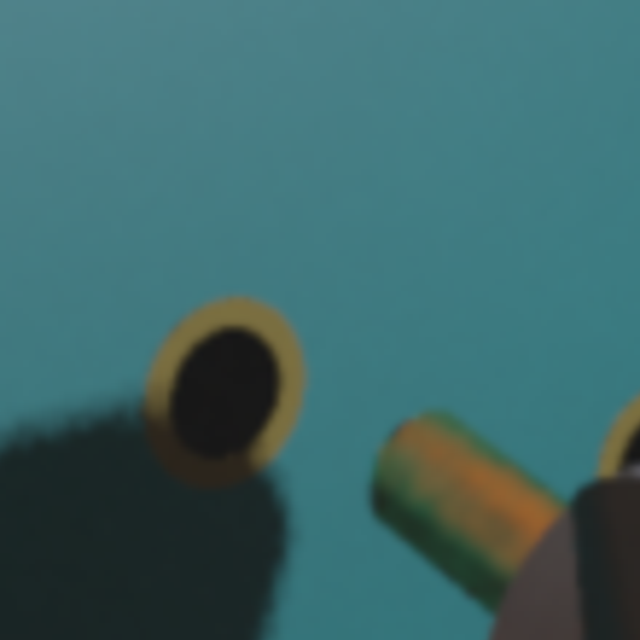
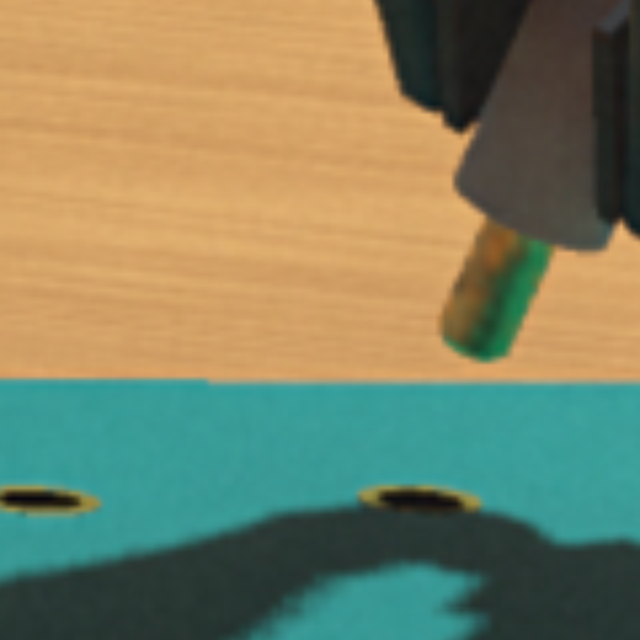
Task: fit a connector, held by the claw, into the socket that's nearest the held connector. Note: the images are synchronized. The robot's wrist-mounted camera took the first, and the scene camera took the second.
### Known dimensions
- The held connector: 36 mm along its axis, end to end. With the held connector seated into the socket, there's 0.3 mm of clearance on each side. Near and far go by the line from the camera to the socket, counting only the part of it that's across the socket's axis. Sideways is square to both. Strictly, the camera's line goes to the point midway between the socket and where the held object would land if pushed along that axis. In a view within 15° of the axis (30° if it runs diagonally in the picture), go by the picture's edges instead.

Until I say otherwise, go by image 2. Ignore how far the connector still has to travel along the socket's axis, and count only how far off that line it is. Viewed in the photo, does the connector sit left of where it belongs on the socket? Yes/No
No

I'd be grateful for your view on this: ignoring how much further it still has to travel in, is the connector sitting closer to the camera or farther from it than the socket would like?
farther

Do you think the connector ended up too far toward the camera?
No

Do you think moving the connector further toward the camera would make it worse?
No

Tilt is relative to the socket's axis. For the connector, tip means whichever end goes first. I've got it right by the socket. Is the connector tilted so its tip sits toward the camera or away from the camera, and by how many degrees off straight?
Tip away from the camera, 7.9°

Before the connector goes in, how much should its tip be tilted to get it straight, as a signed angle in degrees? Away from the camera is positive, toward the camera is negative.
-7.9°

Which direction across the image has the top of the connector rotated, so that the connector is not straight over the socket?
Right
